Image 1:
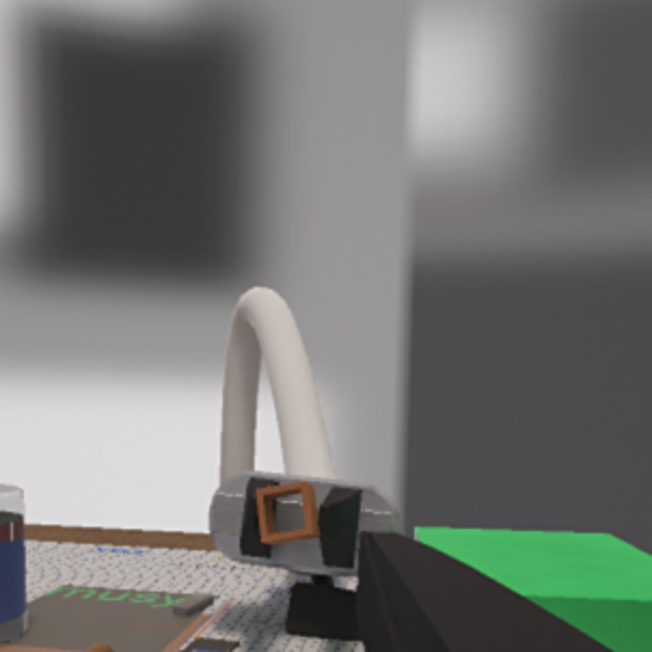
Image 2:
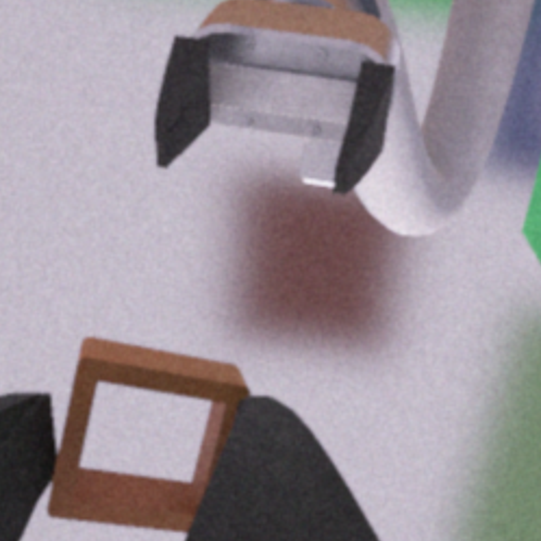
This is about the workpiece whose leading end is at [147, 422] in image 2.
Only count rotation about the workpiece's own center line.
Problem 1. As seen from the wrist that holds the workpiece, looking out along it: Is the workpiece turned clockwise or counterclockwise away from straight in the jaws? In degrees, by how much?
14.6° clockwise
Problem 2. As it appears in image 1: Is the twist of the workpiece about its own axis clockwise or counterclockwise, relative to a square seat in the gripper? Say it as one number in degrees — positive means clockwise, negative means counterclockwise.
-14.6
